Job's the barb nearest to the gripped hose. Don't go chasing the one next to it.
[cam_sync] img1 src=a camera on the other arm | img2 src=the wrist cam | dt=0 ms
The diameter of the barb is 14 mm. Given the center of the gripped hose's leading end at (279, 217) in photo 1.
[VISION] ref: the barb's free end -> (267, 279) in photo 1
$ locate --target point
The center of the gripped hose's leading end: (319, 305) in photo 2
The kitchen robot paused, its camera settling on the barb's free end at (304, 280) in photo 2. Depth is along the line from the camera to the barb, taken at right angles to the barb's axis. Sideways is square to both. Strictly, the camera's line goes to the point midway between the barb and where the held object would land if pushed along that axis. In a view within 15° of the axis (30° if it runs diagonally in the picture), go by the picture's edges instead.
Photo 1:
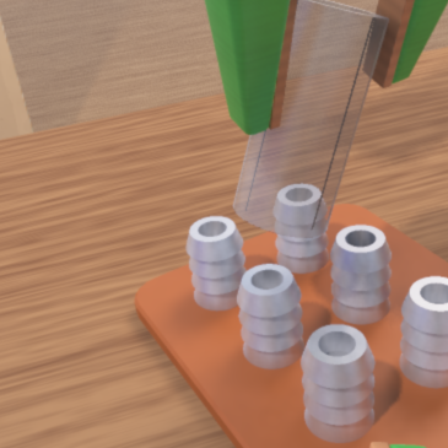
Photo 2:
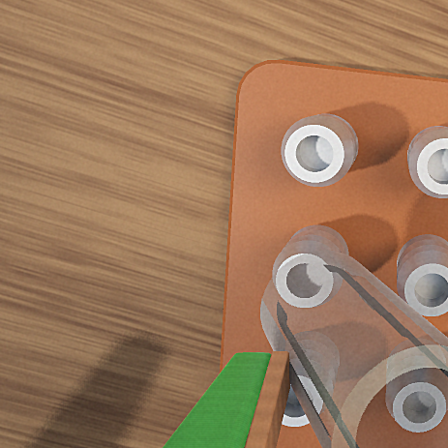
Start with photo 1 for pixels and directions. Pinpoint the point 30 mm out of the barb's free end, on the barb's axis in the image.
(254, 152)
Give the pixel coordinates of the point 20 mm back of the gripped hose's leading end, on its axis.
(305, 123)
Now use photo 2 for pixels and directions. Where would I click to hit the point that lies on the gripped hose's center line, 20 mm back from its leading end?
(355, 350)
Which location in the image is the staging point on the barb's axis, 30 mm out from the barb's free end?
(274, 341)
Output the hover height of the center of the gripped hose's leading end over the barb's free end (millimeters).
14
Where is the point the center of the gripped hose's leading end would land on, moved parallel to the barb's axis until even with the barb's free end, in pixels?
(327, 281)
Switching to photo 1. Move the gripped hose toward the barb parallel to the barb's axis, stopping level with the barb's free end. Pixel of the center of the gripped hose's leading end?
(284, 271)
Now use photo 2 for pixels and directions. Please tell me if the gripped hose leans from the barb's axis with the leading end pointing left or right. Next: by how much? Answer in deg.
20° left
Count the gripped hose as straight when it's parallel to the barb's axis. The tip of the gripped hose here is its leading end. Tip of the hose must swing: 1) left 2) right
2
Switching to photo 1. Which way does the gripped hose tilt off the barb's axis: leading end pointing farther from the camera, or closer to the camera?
closer
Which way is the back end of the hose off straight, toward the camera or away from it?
Away from the camera, by 11°.
